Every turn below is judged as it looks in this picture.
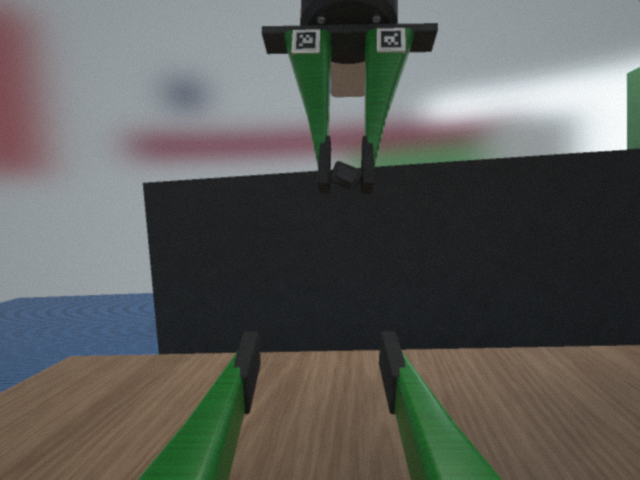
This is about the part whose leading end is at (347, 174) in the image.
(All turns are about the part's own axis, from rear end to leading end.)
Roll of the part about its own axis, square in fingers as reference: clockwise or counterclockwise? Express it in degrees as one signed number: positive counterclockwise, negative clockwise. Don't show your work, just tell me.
-21
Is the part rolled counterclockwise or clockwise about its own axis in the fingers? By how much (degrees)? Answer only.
21° clockwise
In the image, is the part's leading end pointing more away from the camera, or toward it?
toward
